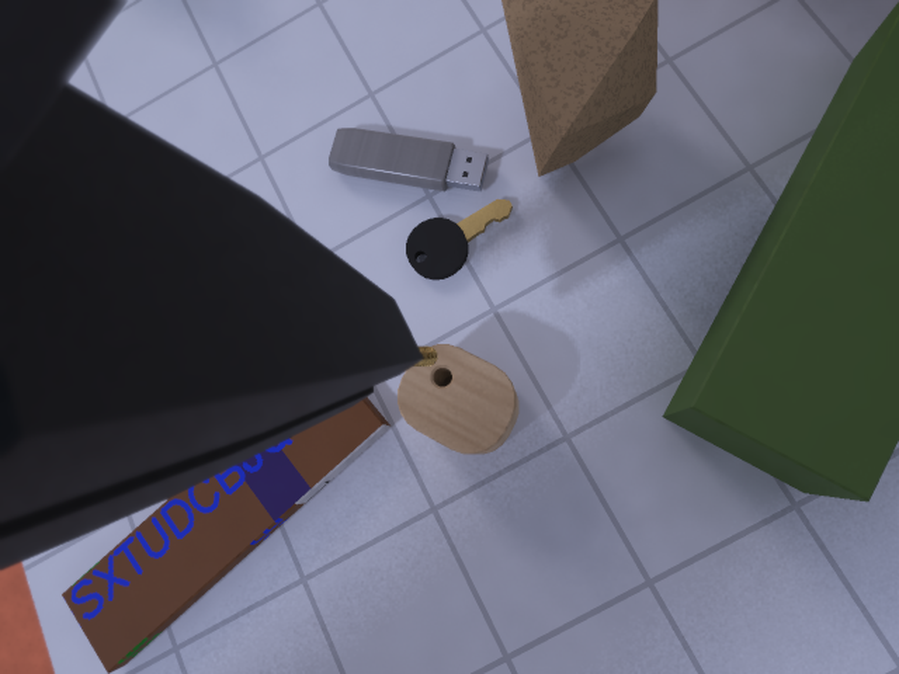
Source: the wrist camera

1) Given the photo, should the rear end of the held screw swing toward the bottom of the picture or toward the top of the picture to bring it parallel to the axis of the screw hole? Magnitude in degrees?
Can't tell exactly from this view: probably between 35° up and 2° down. A closer look or another angle would help.
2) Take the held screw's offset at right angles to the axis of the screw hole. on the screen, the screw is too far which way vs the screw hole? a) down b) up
b
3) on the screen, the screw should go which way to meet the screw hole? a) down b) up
a
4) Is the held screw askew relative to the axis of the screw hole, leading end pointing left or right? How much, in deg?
Unclear from this view: somewhere between 9° left and 29° right. I'd look again from closer, or from another side.
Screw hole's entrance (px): (442, 376)
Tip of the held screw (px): (429, 356)
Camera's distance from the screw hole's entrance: 16.7 cm
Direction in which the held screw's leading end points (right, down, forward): [0.48, 0.03, 0.88]
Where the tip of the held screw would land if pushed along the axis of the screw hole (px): (442, 367)
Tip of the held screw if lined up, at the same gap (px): (429, 366)
